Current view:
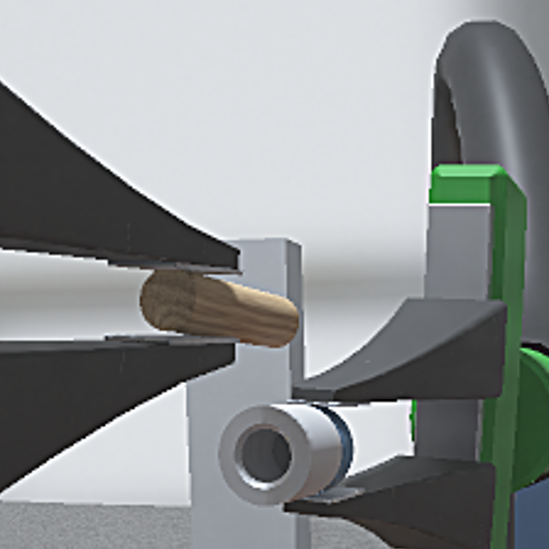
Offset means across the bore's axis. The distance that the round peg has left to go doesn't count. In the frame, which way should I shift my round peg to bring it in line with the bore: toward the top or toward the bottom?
bottom
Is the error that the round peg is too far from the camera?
No
